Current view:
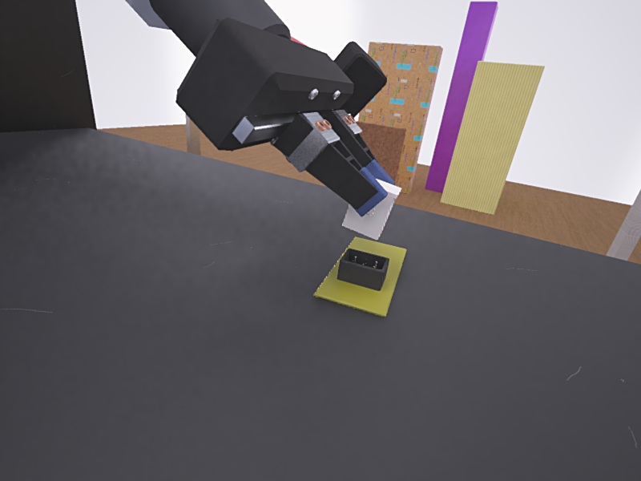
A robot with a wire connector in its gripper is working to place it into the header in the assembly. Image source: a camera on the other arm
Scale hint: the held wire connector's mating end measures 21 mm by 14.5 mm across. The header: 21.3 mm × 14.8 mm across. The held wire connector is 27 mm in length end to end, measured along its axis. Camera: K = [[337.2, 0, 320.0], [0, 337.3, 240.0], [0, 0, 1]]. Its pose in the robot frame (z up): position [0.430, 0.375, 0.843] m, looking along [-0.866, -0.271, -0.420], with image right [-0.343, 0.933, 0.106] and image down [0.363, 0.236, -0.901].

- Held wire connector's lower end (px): (362, 228)
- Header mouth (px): (365, 259)
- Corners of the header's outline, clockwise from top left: (350, 249), (386, 258), (381, 270), (343, 259)
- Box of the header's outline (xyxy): [343, 249, 386, 270]
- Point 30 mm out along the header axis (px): (374, 207)
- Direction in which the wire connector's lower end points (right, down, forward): [-0.27, 0.85, 0.45]
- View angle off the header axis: 63.2°
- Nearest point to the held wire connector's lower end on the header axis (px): (369, 236)
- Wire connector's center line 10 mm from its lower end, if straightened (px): (365, 212)
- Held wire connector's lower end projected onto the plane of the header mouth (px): (358, 251)

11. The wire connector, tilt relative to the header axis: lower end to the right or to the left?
Left

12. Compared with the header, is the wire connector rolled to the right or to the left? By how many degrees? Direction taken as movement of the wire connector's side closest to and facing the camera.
0.0°

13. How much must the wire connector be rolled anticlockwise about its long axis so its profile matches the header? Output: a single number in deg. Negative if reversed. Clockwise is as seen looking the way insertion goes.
0.0

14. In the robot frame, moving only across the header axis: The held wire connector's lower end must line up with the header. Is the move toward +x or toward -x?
+x

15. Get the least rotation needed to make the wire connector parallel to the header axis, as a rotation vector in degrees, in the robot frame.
[10, 0, 0]

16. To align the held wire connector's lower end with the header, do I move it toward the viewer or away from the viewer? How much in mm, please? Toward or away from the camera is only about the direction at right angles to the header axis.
8.5 mm toward

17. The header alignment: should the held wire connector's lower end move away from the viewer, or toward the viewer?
Toward

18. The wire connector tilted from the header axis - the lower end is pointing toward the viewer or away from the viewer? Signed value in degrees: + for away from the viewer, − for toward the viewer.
1.2

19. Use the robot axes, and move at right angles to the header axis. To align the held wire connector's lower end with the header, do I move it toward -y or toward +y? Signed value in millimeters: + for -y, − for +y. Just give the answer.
-5.9

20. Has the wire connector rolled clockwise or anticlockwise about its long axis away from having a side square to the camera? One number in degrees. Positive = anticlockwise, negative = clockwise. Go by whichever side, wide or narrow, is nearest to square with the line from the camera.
-5.9

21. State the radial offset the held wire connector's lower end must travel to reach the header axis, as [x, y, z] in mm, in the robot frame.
[7.6, 5.9, 0.0]
